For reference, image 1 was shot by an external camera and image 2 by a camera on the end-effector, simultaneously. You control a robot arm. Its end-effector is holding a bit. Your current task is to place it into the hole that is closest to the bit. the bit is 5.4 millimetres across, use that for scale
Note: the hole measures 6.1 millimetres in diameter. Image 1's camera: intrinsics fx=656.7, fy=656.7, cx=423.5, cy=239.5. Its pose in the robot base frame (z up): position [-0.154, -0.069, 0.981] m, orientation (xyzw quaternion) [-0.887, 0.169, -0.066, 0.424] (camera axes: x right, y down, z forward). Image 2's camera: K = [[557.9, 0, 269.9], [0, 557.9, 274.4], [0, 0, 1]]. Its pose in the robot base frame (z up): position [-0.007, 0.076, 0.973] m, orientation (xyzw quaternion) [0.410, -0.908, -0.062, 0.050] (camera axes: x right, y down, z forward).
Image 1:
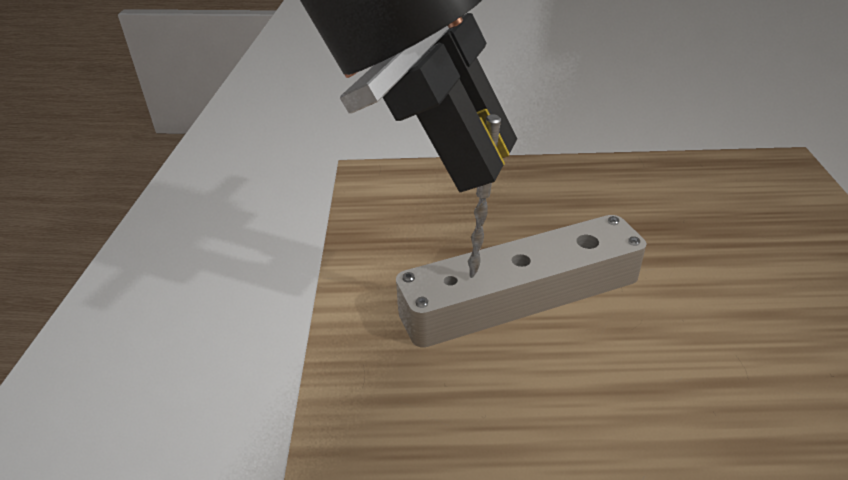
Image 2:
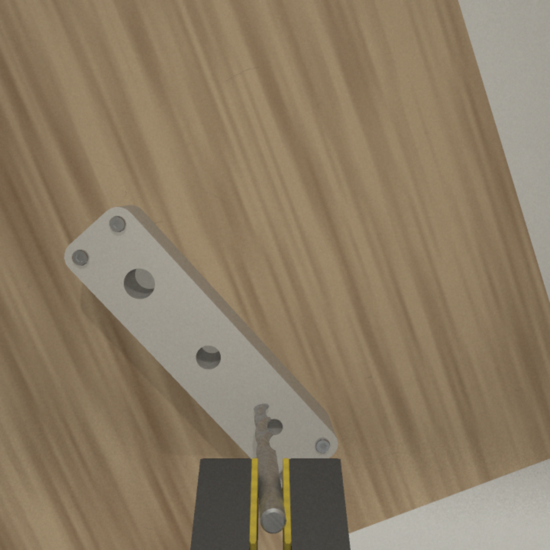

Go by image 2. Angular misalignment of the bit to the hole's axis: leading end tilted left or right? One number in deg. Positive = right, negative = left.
-1
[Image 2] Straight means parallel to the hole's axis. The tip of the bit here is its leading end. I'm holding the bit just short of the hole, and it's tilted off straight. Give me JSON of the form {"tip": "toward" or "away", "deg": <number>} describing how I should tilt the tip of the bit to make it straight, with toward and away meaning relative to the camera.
{"tip": "toward", "deg": 5}
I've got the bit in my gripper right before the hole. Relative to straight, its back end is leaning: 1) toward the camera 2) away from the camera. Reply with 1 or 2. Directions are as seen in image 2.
1
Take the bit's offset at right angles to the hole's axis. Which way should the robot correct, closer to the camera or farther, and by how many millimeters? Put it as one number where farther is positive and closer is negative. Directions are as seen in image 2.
+8.8 mm
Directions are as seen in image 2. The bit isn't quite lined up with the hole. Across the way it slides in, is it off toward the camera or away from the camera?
toward
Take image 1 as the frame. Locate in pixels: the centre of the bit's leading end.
(472, 273)
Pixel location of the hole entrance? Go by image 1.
(450, 280)
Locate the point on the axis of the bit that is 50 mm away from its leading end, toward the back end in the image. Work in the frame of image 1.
(485, 179)
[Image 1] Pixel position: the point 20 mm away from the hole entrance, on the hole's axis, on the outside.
(450, 244)
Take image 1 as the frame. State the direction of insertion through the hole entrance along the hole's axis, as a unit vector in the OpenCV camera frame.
[0.03, 0.78, 0.63]
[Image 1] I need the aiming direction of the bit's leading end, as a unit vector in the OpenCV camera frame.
[-0.05, 0.75, 0.66]
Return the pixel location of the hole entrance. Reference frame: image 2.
(274, 427)
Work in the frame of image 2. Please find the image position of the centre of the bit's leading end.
(261, 407)
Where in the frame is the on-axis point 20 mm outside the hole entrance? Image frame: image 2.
(277, 454)
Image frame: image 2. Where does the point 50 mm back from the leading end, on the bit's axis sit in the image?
(267, 468)
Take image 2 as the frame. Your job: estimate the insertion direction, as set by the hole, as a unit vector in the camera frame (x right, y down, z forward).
[-0.04, -0.15, 0.99]
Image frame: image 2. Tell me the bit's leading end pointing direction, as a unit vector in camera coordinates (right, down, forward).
[-0.05, -0.07, 1.00]
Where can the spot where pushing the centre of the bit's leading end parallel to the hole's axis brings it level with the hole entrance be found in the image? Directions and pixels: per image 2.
(261, 404)
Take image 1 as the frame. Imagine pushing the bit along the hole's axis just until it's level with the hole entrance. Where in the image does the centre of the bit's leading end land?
(472, 278)
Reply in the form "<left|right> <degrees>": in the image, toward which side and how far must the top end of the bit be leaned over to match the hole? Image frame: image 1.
left 4
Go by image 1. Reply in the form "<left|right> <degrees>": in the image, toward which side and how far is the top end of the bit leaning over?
right 4
